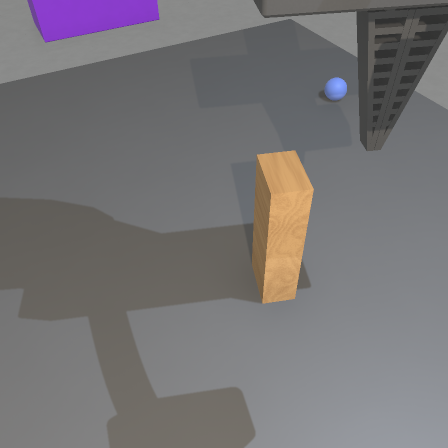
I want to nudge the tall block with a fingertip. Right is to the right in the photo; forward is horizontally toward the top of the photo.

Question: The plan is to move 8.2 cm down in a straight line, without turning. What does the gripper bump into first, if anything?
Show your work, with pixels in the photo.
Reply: Path of the gripper's tip: [370, 145] to [342, 247]
Height above the table: 14.6 cm to 6.4 cm
Nothing is in the way.
Answer: Nothing
